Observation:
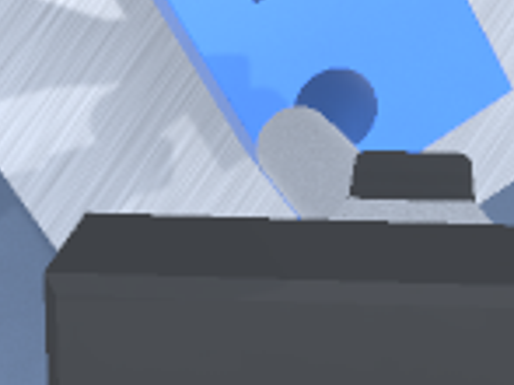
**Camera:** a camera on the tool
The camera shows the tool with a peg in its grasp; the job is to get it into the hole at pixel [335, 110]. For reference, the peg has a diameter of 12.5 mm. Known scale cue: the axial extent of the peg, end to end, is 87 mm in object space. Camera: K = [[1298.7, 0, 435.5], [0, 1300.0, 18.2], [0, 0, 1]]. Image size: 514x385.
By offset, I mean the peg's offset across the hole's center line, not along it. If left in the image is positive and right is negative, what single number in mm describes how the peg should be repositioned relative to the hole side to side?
-12 mm

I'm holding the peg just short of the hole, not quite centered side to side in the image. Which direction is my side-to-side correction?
Rightward.
